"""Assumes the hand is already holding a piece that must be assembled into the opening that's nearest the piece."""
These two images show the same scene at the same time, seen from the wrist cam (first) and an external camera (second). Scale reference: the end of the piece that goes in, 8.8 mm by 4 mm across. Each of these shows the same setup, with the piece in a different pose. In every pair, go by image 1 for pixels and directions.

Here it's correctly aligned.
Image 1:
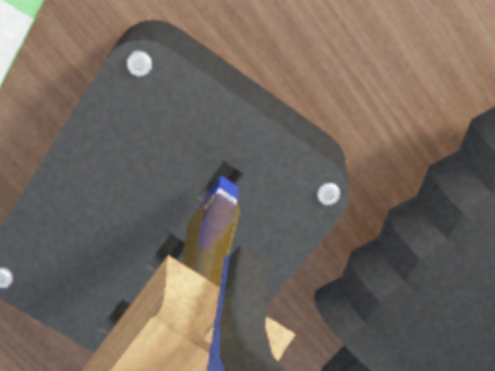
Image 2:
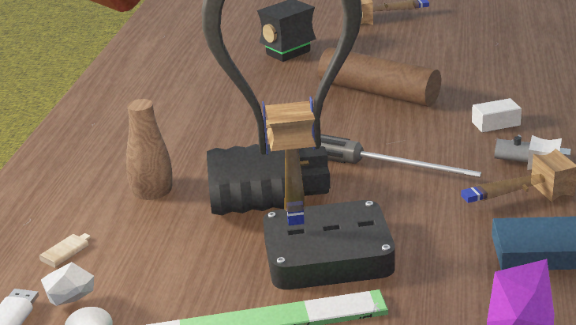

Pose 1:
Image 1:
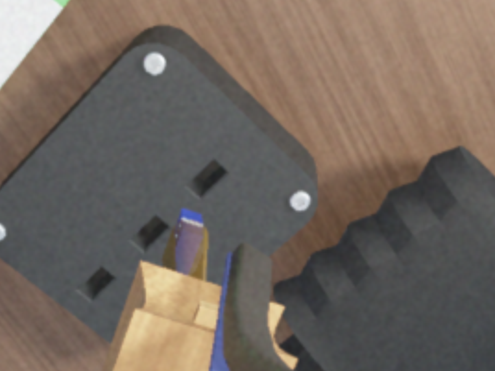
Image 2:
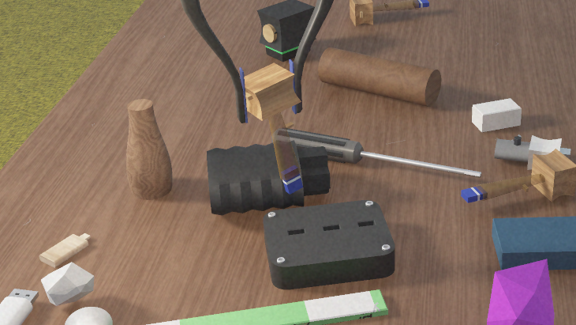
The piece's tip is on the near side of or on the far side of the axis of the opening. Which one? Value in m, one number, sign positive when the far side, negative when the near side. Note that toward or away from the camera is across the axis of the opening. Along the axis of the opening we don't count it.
-0.0011
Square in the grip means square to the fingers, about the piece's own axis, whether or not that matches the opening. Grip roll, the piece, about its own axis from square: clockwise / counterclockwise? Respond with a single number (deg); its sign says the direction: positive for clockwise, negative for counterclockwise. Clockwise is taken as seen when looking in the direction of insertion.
-14
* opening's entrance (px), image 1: x=206, y=179
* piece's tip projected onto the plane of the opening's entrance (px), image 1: x=199, y=173
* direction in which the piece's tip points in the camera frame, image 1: [-0.10, -0.42, 0.90]
